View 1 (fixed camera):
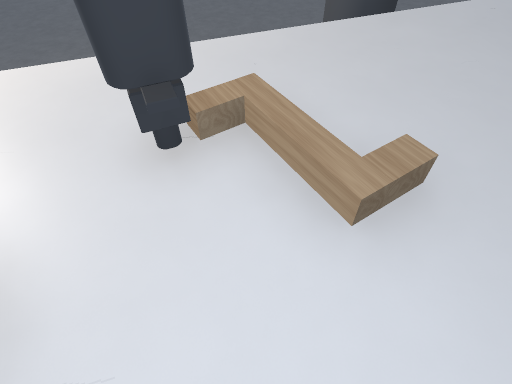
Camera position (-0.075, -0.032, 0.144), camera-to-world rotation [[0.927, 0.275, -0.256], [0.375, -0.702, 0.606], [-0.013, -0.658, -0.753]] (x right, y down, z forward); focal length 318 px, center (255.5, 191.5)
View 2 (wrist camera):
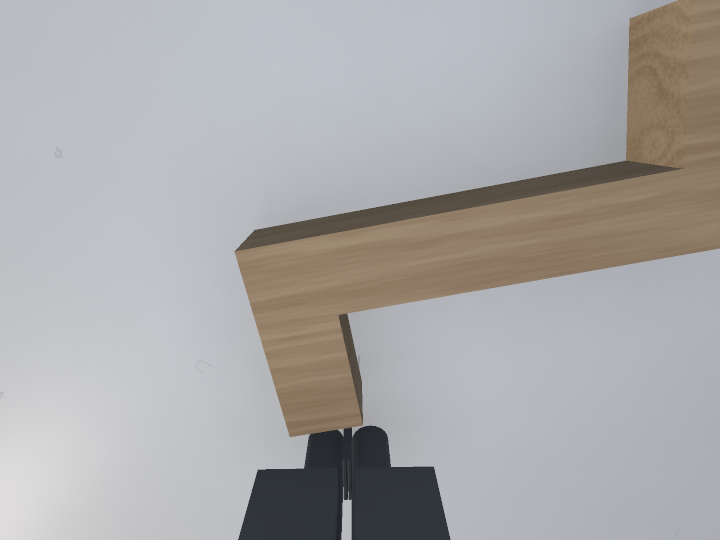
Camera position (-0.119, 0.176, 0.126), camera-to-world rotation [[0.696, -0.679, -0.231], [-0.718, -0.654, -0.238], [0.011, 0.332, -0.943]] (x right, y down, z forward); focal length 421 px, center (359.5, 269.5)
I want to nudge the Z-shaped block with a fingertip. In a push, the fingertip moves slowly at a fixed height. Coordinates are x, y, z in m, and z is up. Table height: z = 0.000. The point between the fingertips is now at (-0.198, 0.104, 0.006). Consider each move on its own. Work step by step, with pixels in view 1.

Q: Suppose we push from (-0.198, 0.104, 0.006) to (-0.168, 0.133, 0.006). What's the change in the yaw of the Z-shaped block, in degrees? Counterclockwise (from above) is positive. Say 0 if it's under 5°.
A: Center of mass: (295, 137)
Path: (167, 137) to (224, 122)
Looking along the push, its line passes 0.041 m left of the center of mass.
Pushing on the left turns it clockwise.
Answer: -14

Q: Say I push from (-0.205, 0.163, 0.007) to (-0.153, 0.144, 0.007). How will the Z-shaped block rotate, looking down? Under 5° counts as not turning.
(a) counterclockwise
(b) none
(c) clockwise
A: Center of mass: (295, 137)
Path: (199, 90) to (249, 117)
Looking along the push, its line passes 0.001 m left of the center of mass.
That leaves almost no lever to turn it.
Answer: b

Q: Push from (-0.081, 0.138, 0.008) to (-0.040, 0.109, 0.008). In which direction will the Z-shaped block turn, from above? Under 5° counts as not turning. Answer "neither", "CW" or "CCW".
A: Center of mass: (295, 137)
Path: (348, 145) to (410, 193)
Looking along the push, its line passes 0.027 m left of the center of mass.
Pushing on the left turns it clockwise.
Answer: CW
